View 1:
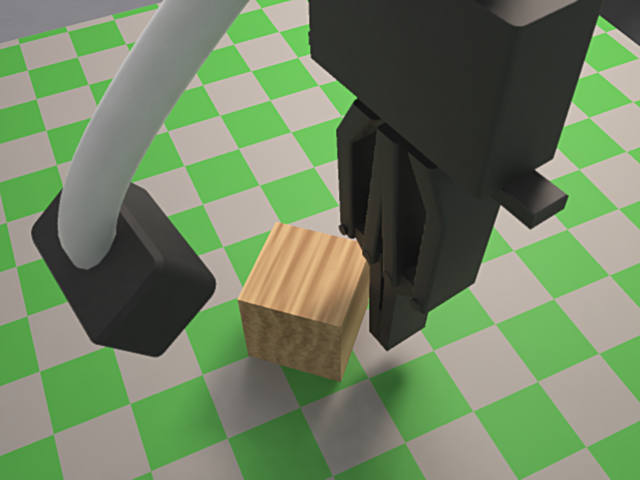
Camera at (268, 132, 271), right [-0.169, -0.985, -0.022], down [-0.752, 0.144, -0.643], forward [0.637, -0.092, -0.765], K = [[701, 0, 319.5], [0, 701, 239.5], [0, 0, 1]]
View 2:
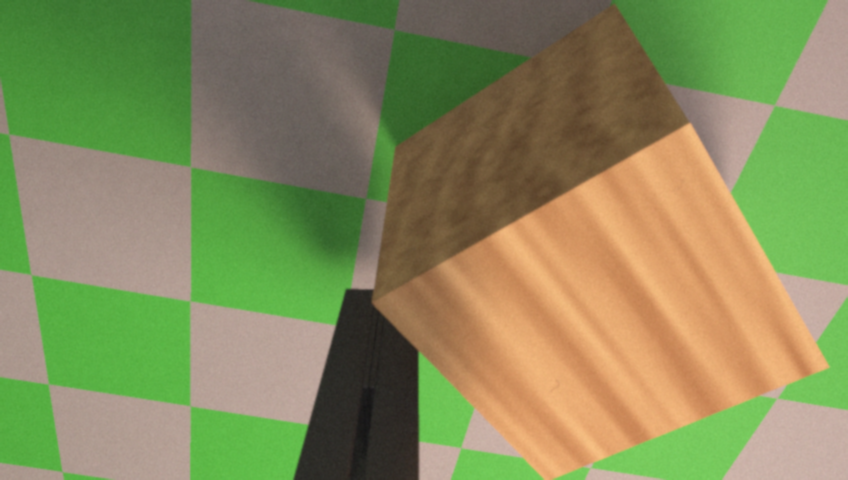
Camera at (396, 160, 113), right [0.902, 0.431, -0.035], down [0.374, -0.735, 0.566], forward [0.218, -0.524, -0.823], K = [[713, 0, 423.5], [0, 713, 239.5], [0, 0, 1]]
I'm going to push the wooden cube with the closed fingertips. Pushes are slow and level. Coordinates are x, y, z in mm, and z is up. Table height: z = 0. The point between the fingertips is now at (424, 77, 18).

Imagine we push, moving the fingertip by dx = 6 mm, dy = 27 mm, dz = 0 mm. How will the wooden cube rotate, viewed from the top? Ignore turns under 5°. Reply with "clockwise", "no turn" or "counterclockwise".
clockwise

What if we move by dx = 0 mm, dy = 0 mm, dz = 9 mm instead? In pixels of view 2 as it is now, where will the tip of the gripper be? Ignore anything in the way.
(379, 369)
